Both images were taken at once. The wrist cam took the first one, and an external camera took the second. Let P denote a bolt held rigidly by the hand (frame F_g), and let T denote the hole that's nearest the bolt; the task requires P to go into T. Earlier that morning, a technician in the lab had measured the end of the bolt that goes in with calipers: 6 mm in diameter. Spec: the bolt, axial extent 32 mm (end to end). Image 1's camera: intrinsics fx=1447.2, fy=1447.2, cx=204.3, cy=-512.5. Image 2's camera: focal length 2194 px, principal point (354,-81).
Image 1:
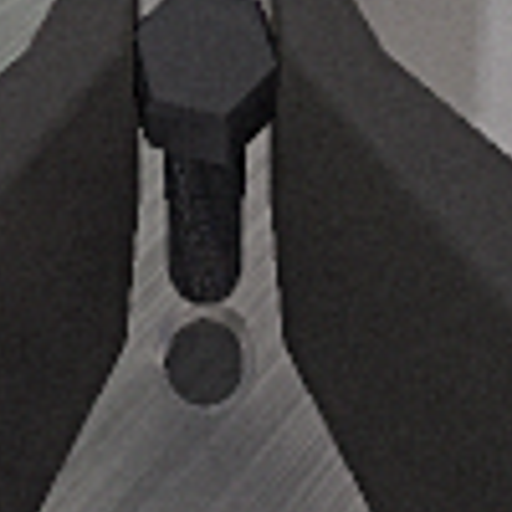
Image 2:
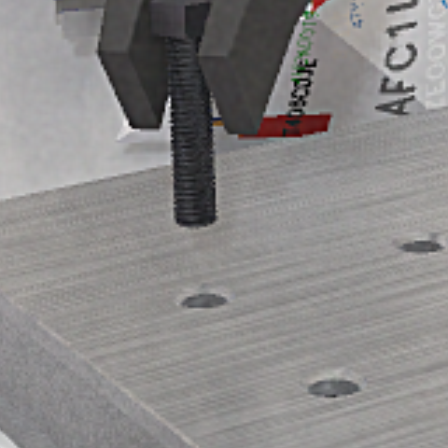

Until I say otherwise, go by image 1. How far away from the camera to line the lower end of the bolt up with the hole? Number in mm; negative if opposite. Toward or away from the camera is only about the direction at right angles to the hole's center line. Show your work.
Image 1: tip at (204,267), hole at (204,356)
Image 2: tip at (195,221), hole at (204,296)
Let g be the gap along the axis, d the offset away from image 1's camera, and s the offset to the right in image 1
s ≈ 0.0 mm
In image 1 it looks 6.0 mm out along the axis: 0.34 g + 0.94 d = 6.0
In image 2 it looks 10.2 mm out along the axis: 0.93 g - 0.35 d + 0.12 s = 10.2
Solving: g = 11.8 mm, d = 2.1 mm
Final answer: -2.1
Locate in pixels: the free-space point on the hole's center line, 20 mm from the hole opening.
(204,249)
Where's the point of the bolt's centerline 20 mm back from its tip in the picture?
(204,142)
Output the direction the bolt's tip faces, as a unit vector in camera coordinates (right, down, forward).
[0.00, 0.78, 0.63]
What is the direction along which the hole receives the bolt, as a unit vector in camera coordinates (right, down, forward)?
[0.00, 0.78, 0.63]
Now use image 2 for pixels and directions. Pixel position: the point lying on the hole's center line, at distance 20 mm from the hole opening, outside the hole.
(198,159)
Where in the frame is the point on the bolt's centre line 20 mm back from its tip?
(189,80)
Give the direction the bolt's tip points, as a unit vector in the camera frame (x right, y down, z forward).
[0.02, 0.98, 0.21]
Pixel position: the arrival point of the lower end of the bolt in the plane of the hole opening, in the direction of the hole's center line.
(199,302)
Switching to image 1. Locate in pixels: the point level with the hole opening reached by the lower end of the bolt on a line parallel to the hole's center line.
(204,329)
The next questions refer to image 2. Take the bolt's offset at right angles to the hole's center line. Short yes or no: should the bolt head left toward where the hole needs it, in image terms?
No
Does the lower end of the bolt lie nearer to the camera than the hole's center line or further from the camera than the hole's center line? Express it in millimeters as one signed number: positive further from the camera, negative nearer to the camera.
-2.0
